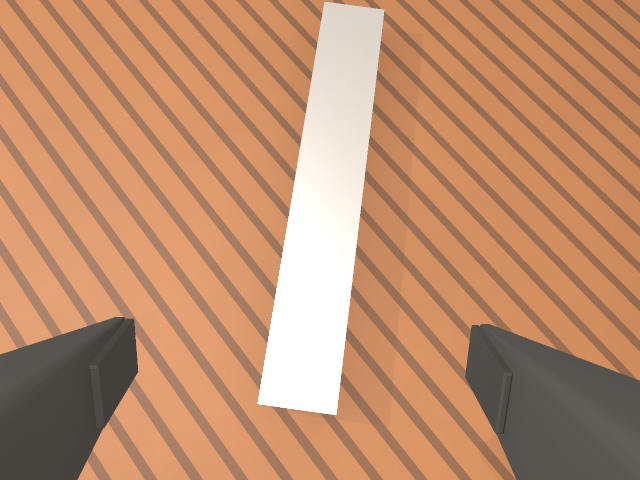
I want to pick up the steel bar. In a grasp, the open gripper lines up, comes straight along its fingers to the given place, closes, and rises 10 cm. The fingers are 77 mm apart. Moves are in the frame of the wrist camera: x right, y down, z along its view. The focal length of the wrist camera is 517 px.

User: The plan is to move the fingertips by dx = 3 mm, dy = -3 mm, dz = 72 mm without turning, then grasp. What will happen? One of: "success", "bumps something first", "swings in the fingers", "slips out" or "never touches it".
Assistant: swings in the fingers

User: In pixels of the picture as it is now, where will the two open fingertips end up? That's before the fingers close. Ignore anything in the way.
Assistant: [212, 297] and [419, 301]

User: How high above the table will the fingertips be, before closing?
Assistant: 11 mm
